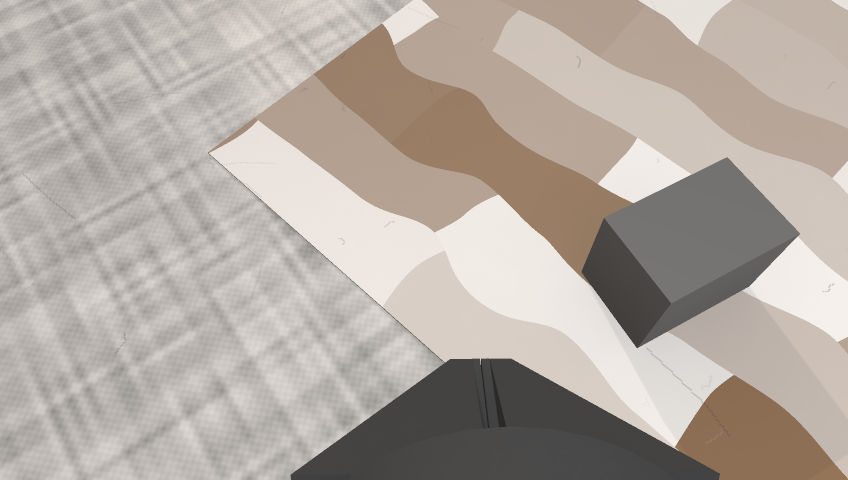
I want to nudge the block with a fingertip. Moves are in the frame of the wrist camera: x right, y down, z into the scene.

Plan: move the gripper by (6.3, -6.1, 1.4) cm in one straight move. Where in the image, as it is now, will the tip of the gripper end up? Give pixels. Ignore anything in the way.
(709, 141)

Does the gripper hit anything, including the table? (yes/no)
yes

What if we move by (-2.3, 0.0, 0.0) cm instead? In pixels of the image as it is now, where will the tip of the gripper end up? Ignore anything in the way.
(385, 378)

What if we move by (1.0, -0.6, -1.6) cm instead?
(533, 367)
